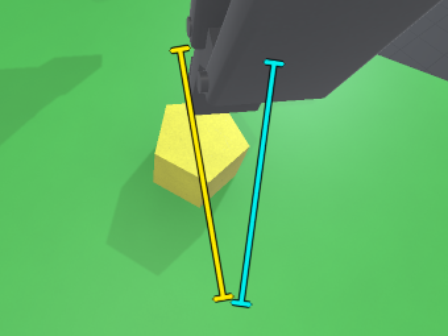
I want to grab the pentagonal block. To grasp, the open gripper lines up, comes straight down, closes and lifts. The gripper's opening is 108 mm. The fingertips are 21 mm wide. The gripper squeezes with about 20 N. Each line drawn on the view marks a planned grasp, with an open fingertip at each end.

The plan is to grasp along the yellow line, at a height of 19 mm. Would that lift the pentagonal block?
Yes.
